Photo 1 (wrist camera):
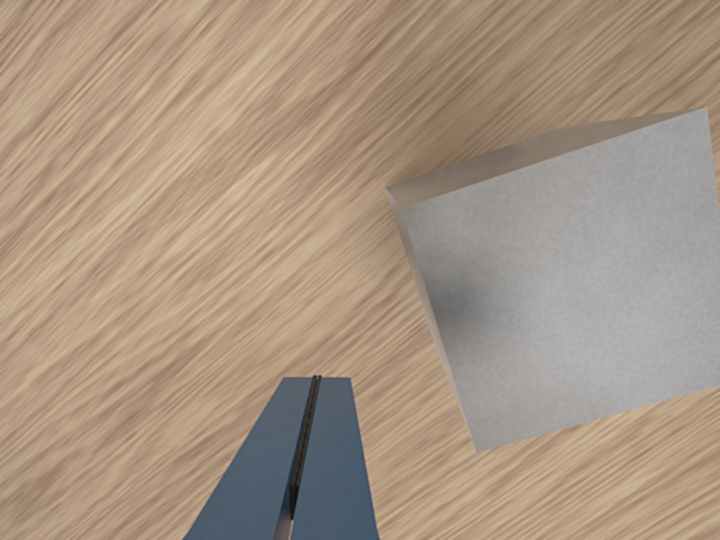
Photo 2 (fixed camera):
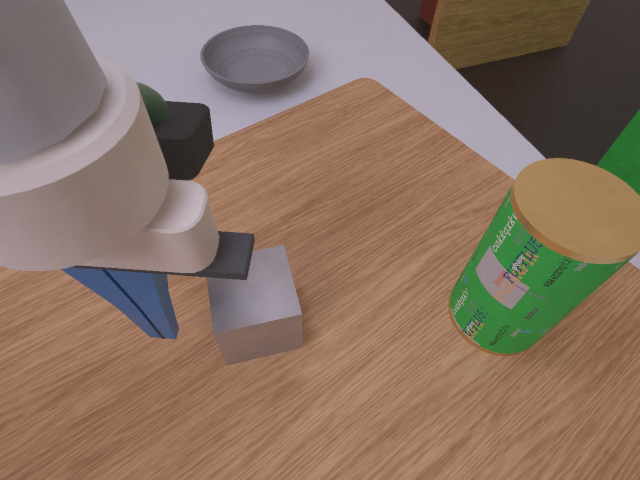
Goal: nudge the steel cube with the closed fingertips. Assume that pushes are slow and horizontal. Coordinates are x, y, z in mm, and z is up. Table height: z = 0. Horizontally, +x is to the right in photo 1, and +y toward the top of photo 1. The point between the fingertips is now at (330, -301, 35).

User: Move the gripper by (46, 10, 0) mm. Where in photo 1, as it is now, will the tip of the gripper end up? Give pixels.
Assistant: (516, 349)

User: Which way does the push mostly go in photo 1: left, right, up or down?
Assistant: right

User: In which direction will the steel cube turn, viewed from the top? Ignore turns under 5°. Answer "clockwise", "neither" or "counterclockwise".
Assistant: counterclockwise
